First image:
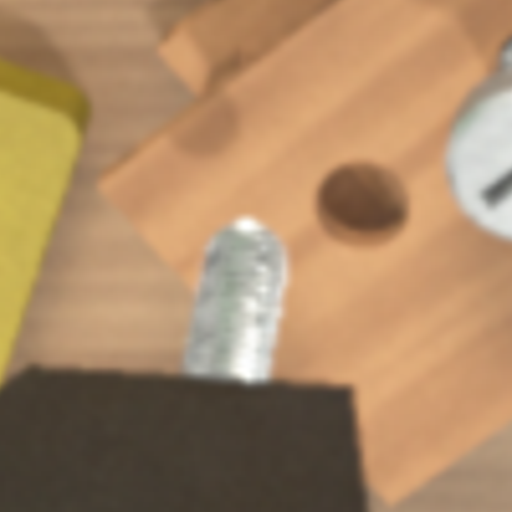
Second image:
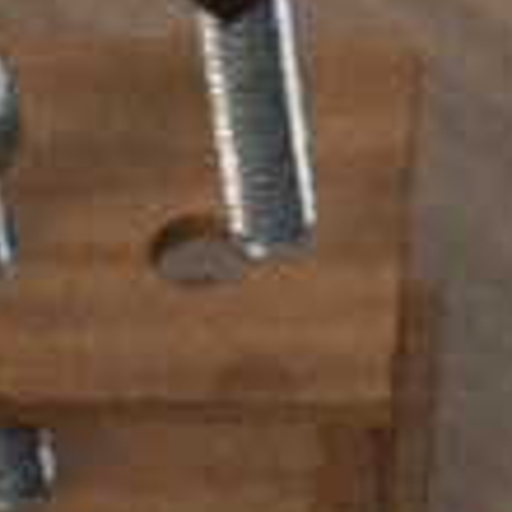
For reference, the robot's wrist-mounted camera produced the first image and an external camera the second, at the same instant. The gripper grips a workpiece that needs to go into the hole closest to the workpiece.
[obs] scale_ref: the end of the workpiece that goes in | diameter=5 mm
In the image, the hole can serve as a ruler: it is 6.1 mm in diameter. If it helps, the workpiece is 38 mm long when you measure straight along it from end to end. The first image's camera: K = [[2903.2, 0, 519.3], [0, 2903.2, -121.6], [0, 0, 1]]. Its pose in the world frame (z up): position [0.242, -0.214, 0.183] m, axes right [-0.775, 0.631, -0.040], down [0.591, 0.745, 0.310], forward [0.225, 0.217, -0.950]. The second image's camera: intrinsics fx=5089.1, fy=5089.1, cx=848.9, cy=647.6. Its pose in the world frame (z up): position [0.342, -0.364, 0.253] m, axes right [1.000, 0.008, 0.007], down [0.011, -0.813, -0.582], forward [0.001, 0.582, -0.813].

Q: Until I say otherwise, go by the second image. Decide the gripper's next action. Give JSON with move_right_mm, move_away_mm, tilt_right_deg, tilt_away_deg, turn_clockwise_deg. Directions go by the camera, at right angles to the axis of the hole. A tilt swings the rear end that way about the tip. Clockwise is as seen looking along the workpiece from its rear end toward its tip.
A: {"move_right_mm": -4.5, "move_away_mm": 4.7, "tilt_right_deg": 0, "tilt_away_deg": -3, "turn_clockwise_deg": 0}
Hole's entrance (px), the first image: (362, 205)
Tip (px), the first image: (246, 255)
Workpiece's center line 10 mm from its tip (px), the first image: (231, 336)
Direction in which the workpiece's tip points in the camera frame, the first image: [-0.01, -0.34, 0.94]
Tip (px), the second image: (271, 228)
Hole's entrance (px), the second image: (197, 251)
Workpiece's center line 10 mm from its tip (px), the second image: (254, 108)
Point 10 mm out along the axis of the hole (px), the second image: (181, 142)
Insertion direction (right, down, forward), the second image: [-0.01, 0.58, 0.81]
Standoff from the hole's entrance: 7 mm
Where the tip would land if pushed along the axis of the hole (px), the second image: (280, 300)
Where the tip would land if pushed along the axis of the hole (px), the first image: (259, 209)
